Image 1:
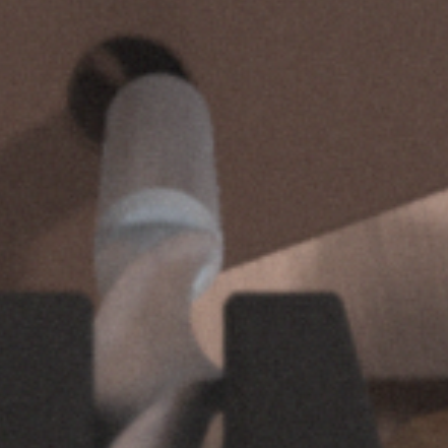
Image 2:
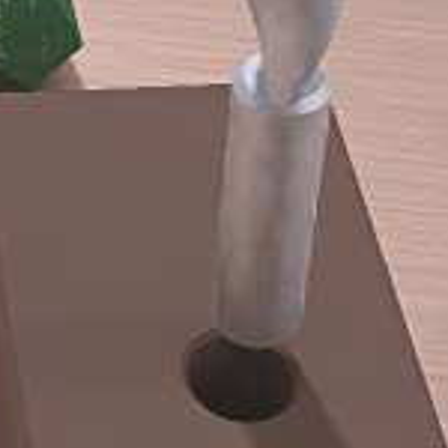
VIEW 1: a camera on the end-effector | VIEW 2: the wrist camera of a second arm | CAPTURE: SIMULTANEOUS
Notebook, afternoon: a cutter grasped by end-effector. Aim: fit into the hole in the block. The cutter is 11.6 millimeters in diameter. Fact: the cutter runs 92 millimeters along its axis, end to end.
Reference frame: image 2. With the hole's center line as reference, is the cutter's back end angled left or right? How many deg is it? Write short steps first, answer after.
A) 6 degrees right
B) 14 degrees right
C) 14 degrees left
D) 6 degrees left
Leading end at [255, 321]
30 mm back along its center line: [275, 149]
If it were straight, that would be at [300, 163]
The difference has a component of 27.8 px left
At about 8.43 px/mm, that's 27.8 / 8.43 = 3.3 mm
Its back end leans asin(3.3 / 30) = 6° that way, so its leading end points right
Answer: D

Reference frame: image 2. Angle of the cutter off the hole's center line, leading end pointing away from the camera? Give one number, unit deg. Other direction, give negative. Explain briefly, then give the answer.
If it were straight, the cutter would be seen about 41° from end-on
It's seen about 44° from end-on
Its back end leans 44 - 41 = 3° away from the camera, so its leading end points towards the camera
Answer: -3

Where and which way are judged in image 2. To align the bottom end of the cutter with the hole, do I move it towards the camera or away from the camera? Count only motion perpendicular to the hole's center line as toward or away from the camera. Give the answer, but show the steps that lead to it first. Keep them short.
Image 2: leading end at [255, 321], hole at [241, 374]
Image 1: leading end at [158, 122], hole at [128, 98]
Let g be the gap along the axis, d the offset away from image 2's camera, and s the offset to the right in image 2
s ≈ -0.1 mm
In image 2 it looks 7.2 mm out along the axis: 0.63 g + 0.78 d = 7.2
In image 1 it looks 3.7 mm across the axis (right is positive): 0.99 d + 0.14 s = 3.7
Solving: g = 6.8 mm, d = 3.8 mm
Answer: towards
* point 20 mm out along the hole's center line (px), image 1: [117, 170]
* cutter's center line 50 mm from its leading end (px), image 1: [158, 291]
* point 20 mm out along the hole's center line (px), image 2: [269, 277]
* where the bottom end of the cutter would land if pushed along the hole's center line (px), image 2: [246, 353]
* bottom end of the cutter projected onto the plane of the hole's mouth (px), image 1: [161, 99]
